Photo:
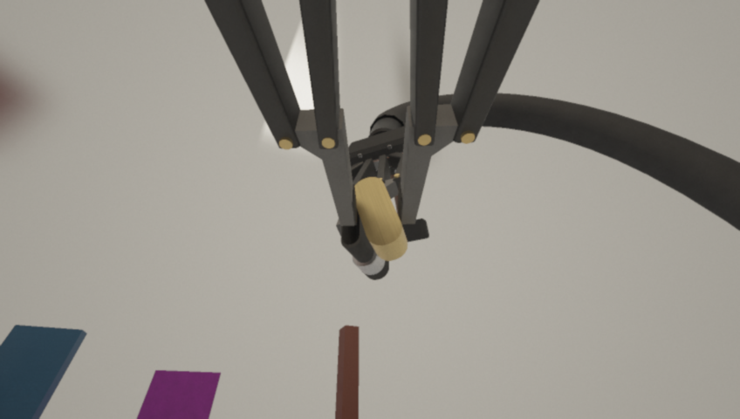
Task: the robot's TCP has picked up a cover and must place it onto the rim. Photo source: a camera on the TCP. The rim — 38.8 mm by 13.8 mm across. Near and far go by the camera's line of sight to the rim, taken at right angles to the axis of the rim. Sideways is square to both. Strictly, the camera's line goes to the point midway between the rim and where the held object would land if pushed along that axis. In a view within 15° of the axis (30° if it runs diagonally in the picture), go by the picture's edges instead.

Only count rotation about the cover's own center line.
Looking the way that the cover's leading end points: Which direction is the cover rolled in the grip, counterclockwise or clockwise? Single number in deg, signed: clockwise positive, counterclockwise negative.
-16.4
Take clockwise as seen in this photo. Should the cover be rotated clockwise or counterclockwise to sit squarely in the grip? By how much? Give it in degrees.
16.4° clockwise
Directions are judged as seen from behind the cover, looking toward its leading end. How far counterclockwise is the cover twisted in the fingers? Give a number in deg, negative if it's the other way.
+16.4
